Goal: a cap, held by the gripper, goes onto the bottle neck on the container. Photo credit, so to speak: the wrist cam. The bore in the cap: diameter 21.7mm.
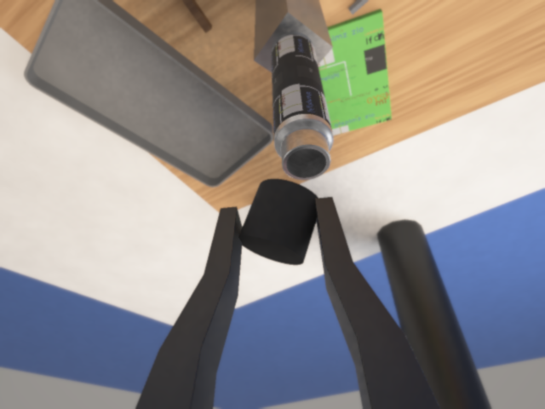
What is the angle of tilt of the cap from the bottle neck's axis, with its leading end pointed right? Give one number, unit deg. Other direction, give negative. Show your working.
Leading end at (289, 195)
20 mm back along its center line: (273, 241)
If it were straight, that would be at (292, 237)
The difference has a component of 20.5 px left
At about 2.73 px/mm, that's 20.5 / 2.73 = 7.5 mm
Its rear end leans asin(7.5 / 20) = 22° that way, so its leading end points right
Answer: 22
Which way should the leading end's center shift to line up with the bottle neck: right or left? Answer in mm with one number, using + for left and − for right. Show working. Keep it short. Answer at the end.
Leading end at (289, 195), bottle neck at (306, 163)
Gap along the axis ≈ 18.3 mm
Pushed straight on, it lands at (287, 164)
Its miss has a component of 18.5 px left
Scale that way ≈ 2.33 px/mm
Offset = 18.5 / 2.33 = 7.9 mm
Answer: -7.9
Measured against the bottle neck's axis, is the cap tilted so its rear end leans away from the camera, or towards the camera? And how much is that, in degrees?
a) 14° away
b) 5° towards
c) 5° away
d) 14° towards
a
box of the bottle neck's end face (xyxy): [282, 145, 329, 180]
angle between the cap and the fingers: 31°
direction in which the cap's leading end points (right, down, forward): [0.33, -0.86, 0.39]
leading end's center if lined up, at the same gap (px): (310, 195)
